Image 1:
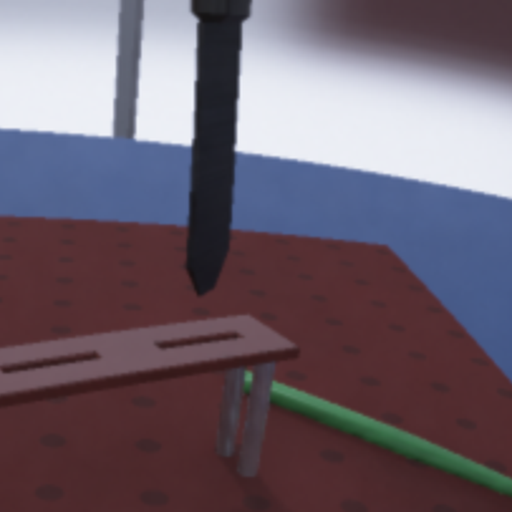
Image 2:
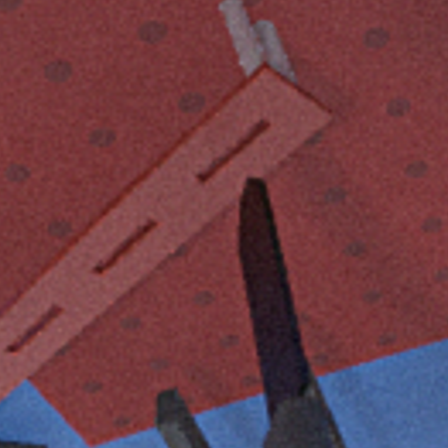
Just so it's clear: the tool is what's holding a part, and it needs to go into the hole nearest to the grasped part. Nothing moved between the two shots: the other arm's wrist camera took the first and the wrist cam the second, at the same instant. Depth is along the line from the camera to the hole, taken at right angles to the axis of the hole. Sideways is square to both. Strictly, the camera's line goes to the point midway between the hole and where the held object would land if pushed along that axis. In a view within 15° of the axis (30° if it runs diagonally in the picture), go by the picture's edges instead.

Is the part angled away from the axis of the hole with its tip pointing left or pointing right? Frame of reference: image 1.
right

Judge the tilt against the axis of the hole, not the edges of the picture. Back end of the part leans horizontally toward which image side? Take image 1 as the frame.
Left

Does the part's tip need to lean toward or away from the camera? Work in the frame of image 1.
It needs to lean away from the camera.

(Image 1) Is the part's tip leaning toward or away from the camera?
It's leaning toward the camera.

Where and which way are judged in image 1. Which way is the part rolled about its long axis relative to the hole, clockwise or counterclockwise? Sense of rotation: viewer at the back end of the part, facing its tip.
counterclockwise
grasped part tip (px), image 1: (206, 292)
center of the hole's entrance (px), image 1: (199, 339)
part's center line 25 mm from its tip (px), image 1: (213, 182)
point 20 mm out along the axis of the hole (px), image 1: (209, 256)
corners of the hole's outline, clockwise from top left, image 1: (155, 343), (234, 332), (241, 336), (162, 348)
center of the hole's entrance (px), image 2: (233, 153)
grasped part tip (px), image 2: (244, 189)
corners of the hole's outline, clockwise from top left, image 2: (195, 179), (262, 120), (272, 126), (204, 184)
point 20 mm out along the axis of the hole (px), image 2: (251, 216)
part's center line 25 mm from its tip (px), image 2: (263, 274)
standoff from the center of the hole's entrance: 11.7 mm
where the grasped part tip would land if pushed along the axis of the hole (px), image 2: (234, 153)
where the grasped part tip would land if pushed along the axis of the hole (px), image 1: (200, 340)

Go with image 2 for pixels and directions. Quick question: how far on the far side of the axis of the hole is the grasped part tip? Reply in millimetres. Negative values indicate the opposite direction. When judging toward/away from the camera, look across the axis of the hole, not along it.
0.2
